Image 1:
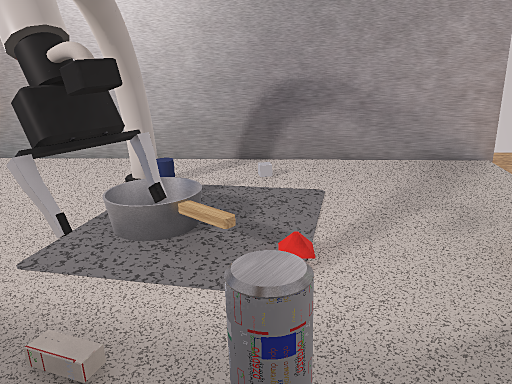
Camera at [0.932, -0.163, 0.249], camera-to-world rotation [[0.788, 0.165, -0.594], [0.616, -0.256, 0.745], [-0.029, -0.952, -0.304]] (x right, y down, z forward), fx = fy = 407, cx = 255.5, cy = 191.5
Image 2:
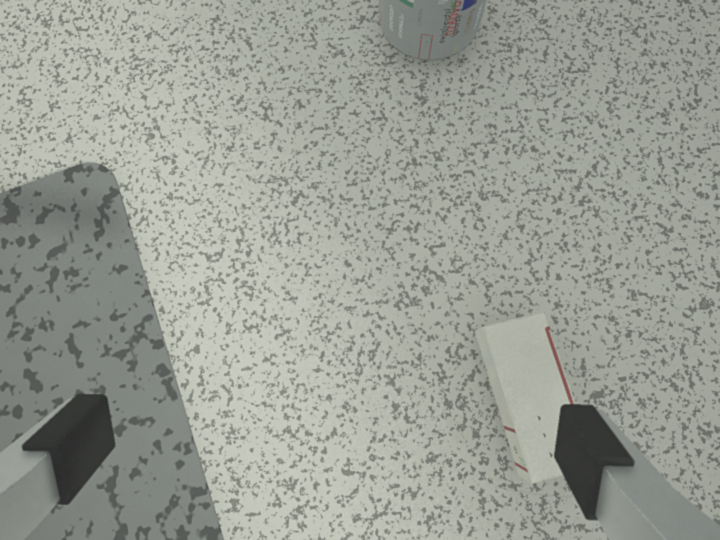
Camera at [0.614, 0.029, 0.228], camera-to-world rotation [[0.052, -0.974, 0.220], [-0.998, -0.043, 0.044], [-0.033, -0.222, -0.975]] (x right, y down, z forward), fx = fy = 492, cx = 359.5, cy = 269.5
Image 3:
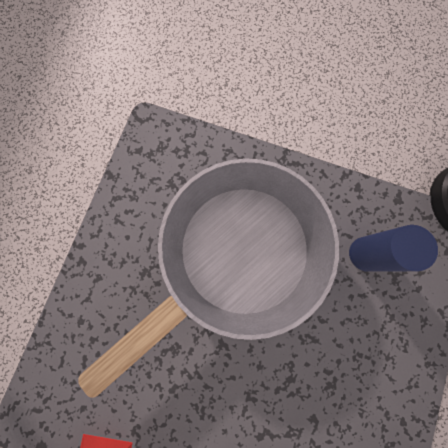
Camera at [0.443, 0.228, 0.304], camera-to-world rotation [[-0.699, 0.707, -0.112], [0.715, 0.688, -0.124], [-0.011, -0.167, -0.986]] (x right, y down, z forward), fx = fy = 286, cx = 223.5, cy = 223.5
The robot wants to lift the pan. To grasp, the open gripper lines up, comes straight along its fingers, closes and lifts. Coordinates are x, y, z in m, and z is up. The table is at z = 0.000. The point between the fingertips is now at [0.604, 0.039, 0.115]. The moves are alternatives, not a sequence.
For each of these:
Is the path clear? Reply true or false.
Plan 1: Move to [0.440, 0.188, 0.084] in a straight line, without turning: true
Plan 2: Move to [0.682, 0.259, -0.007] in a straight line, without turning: false
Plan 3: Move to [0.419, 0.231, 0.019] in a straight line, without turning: false
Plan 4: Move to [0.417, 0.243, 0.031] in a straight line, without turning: false
